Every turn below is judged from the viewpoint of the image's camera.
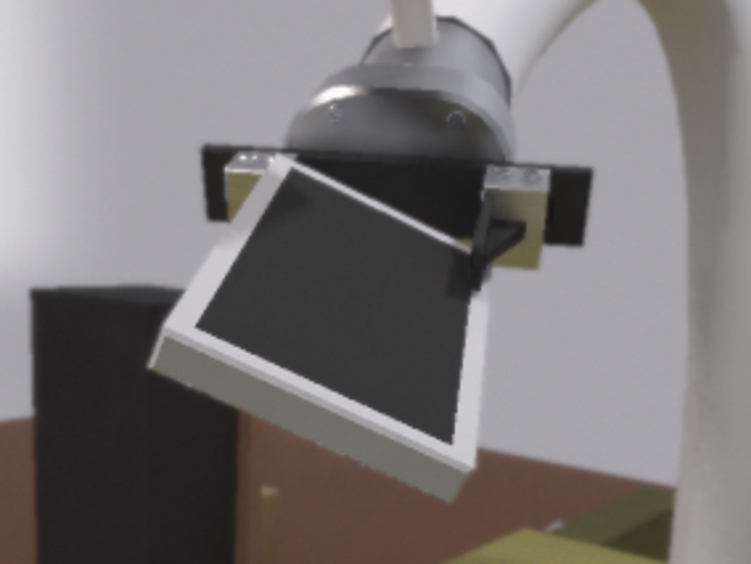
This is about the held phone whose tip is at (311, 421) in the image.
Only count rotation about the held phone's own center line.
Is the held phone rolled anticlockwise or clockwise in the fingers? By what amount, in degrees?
24° clockwise
